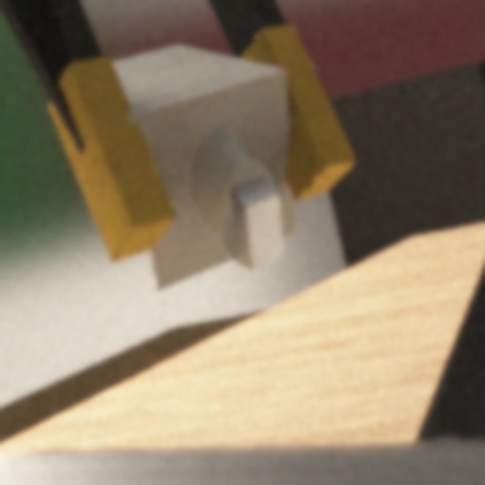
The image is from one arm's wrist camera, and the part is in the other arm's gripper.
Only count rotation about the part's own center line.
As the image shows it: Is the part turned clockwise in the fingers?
no

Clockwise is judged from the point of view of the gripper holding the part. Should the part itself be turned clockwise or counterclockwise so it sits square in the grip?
counterclockwise

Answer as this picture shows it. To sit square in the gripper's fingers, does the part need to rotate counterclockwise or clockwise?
clockwise

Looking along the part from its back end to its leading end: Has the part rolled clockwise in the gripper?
yes
